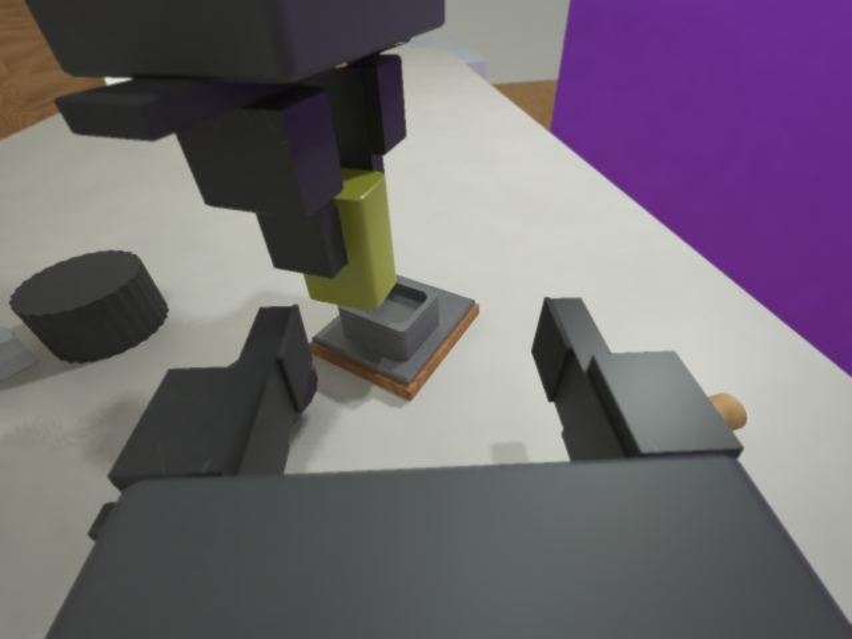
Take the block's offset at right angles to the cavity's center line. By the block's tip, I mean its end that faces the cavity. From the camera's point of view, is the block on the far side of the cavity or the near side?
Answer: The near side
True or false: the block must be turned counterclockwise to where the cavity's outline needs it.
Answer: False
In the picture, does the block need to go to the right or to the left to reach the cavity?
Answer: It needs to go to the right.
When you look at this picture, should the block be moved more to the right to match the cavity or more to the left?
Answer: right
